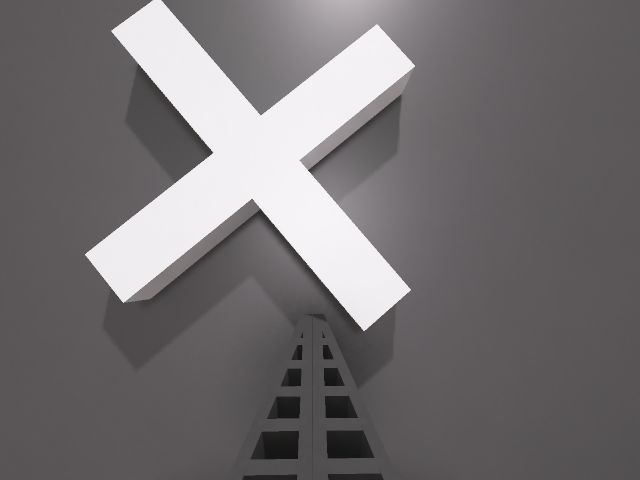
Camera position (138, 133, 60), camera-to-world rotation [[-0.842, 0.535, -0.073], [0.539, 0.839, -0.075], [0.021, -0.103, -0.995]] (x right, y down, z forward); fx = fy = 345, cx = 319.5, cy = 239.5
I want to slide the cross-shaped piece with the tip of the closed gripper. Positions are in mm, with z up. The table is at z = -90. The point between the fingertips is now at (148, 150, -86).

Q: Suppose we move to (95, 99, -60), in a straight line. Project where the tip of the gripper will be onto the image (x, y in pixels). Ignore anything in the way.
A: (360, 131)

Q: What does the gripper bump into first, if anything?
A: The cross-shaped piece

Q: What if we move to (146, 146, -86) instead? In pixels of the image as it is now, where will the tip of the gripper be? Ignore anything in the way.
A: (311, 312)

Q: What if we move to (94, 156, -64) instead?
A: (448, 262)
